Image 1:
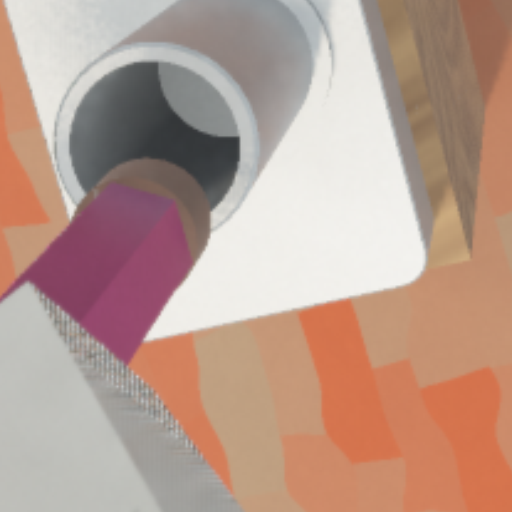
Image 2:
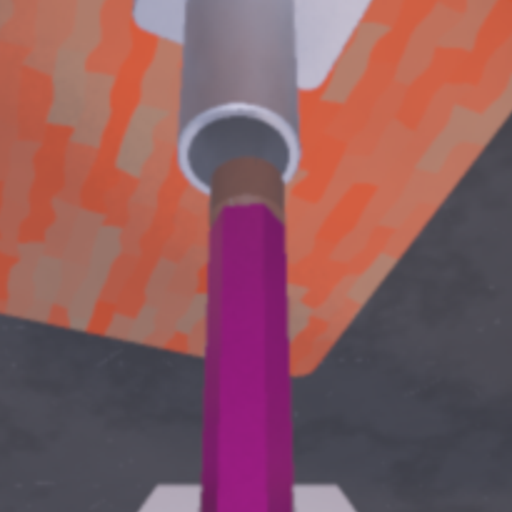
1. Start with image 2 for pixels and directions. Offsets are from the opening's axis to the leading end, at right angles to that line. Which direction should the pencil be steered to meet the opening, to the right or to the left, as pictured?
It should be steered to the left.
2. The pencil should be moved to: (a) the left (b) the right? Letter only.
a
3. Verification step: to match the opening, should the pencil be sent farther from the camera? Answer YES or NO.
YES
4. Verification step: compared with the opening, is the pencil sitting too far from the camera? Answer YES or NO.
NO
